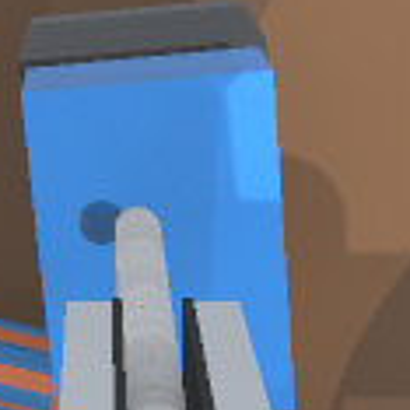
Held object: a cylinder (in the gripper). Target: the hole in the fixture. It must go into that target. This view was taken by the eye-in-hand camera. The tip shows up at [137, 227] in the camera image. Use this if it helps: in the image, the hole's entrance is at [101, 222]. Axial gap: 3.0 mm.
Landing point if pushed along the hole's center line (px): [136, 220]
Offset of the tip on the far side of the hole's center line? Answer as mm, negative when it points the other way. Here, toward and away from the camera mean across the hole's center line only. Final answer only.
0
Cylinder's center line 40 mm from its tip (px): [150, 366]
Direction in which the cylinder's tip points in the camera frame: [0.01, -0.23, 0.97]
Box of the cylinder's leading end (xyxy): [115, 206, 160, 249]
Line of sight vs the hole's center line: 19°
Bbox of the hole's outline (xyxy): [78, 200, 124, 244]
